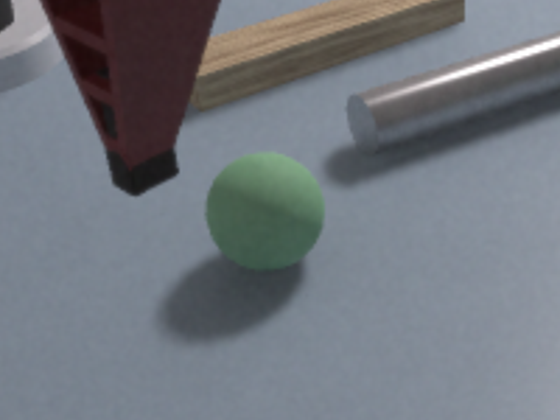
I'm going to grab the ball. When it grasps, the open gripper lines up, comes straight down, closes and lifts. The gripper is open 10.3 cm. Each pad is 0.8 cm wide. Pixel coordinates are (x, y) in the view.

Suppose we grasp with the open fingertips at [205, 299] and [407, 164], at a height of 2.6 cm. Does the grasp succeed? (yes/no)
no
